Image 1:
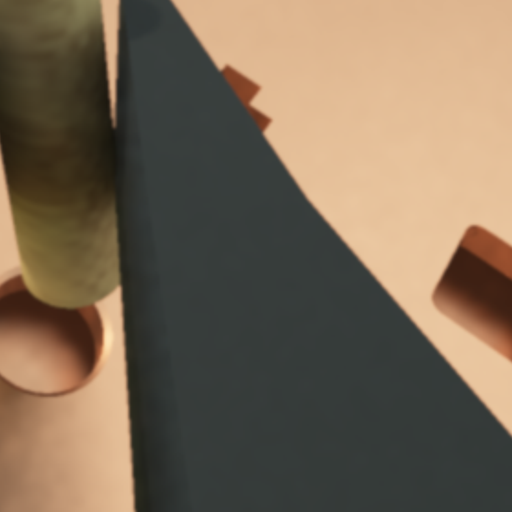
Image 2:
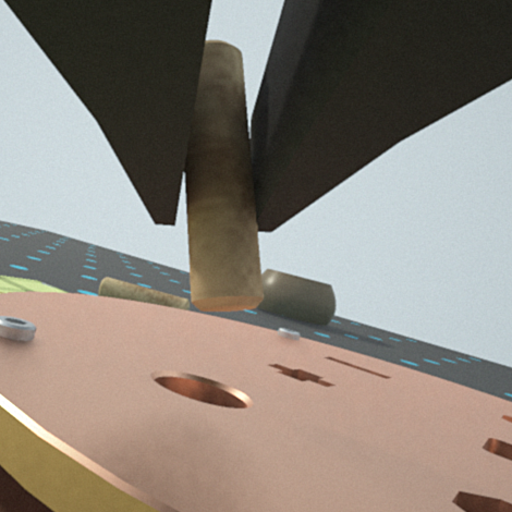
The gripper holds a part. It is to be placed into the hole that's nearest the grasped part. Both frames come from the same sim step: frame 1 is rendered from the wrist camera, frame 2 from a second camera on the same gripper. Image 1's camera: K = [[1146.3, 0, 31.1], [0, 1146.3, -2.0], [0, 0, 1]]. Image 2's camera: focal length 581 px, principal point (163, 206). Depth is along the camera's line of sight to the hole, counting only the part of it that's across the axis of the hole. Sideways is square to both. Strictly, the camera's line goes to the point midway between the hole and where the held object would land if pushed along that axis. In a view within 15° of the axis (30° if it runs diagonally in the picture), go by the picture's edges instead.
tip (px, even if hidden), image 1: (75, 272)
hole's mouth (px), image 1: (43, 327)
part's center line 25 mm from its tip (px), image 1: (43, 41)
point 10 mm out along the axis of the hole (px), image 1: (65, 277)
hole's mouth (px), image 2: (201, 388)
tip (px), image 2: (227, 308)
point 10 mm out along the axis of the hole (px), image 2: (222, 306)
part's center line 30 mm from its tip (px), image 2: (212, 84)
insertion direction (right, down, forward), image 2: [-0.25, 0.97, -0.05]
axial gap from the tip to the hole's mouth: 9.8 mm
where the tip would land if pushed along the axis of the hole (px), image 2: (208, 388)
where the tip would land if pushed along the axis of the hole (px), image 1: (53, 321)
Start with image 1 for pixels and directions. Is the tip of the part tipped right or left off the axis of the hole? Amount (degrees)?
right, 20°
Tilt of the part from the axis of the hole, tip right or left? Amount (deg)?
right, 20°
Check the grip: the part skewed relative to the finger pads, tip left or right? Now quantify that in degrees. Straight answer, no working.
right, 6°
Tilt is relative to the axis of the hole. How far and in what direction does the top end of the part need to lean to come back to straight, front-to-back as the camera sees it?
6° toward the camera
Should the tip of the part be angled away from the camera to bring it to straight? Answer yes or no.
yes
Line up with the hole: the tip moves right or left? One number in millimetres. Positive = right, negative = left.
-0.5
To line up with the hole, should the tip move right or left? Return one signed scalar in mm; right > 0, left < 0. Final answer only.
-0.5
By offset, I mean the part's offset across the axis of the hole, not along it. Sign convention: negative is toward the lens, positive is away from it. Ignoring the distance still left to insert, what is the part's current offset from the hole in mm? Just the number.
1.0
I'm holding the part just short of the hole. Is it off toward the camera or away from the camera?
It's off away from the camera.
